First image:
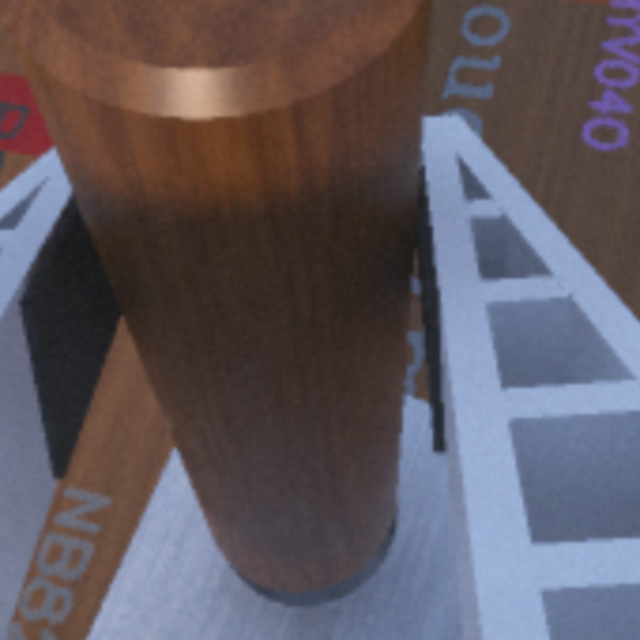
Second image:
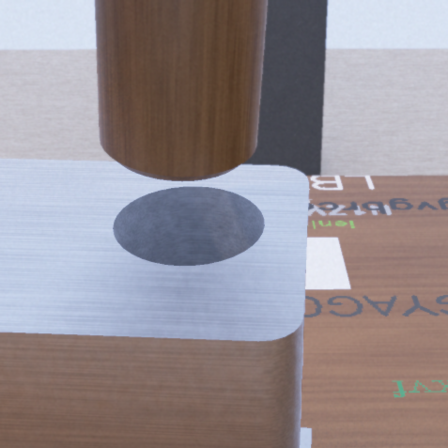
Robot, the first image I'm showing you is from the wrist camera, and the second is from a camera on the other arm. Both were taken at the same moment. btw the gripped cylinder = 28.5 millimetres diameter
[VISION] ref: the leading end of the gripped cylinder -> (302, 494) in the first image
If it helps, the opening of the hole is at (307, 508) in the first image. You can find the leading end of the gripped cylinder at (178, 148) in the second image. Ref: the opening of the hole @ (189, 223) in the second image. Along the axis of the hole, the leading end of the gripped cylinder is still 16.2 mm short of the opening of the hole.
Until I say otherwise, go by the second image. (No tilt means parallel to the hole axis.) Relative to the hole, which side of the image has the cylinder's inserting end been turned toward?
Left
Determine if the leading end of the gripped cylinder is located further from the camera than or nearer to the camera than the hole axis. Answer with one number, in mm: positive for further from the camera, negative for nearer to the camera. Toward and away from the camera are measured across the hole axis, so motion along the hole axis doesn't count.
-0.4
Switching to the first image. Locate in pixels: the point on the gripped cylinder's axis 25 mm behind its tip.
(293, 439)
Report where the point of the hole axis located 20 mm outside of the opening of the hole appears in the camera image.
(299, 479)
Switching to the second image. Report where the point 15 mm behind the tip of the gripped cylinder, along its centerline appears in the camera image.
(180, 69)
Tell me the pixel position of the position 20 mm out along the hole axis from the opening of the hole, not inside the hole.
(183, 128)
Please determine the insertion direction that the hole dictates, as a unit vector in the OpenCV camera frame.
[0.01, 0.77, 0.63]
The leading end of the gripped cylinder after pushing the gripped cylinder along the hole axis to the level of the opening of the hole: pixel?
(182, 225)
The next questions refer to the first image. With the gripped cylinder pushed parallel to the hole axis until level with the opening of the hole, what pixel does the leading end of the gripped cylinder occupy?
(308, 516)
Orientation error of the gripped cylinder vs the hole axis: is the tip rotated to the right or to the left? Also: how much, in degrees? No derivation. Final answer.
left, 0.9 deg
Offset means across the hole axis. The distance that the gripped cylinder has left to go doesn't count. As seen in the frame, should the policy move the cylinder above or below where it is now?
Above
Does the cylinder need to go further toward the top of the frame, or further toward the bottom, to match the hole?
Further toward the top
